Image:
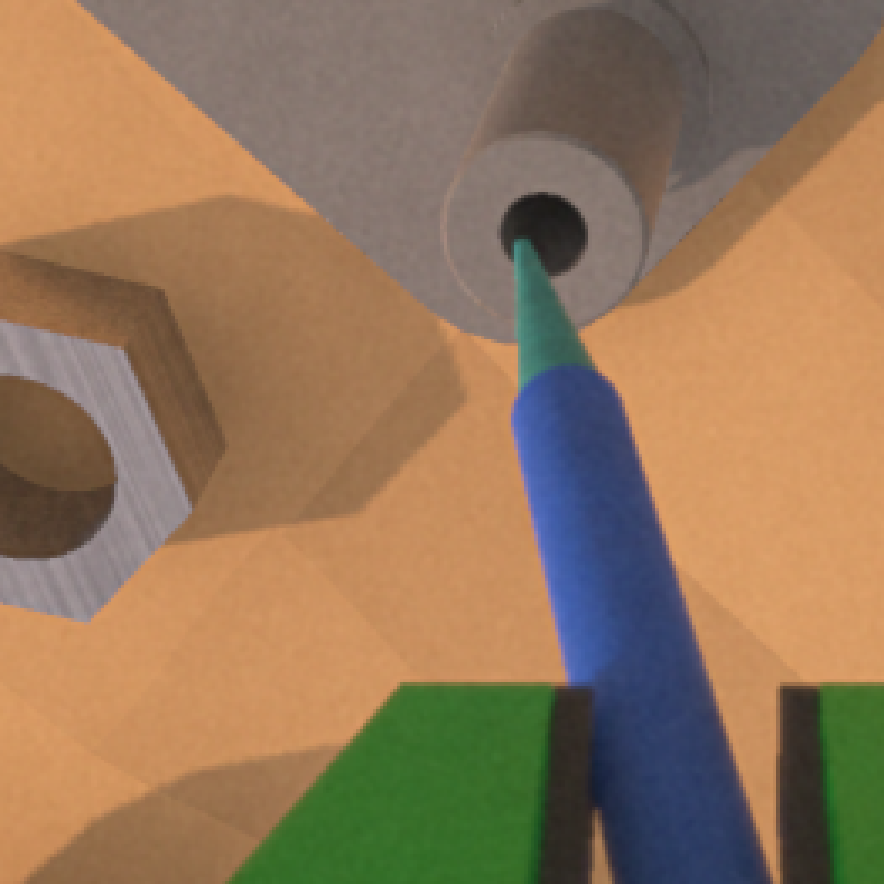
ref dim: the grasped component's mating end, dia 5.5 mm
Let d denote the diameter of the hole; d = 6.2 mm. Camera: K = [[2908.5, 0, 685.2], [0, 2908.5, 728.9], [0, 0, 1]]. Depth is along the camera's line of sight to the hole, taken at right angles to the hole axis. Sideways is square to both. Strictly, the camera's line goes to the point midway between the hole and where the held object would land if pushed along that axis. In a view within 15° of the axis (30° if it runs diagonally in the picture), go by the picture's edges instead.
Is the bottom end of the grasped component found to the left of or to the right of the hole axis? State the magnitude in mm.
Left, 1.1 mm
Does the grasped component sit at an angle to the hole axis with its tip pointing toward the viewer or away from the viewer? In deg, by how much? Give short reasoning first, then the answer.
Tip at (522, 246)
50 mm back along its center line: (607, 564)
If it were straight, that would be at (395, 589)
The difference has a component of 84.7 px toward the viewer
At about 17.26 px/mm, that's 84.7 / 17.26 = 4.9 mm
Its rear end leans asin(4.9 / 50) = 6° that way, so its tip points away from the viewer
Final answer: Away, 6 degrees
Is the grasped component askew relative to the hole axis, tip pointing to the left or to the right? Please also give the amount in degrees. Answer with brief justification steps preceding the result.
Tip at (522, 246)
50 mm back along its center line: (607, 564)
If it were straight, that would be at (395, 589)
The difference has a component of 189.5 px to the right
At about 19.59 px/mm, that's 189.5 / 19.59 = 9.7 mm
Its rear end leans asin(9.7 / 50) = 11° that way, so its tip points to the left
Final answer: Left, 11 degrees
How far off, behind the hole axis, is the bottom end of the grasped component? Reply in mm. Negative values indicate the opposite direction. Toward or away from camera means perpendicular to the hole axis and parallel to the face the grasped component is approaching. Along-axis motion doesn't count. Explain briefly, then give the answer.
Tip at (522, 246), hole at (544, 235)
Gap along the axis ≈ 7.9 mm
Pushed straight in, it lands at (537, 205)
Its miss has a component of 25.0 px toward the viewer
Scale that way ≈ 13.73 px/mm
Offset = 25.0 / 13.73 = 1.8 mm
Final answer: -1.8
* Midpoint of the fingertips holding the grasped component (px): (685, 750)
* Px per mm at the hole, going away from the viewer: 13.7
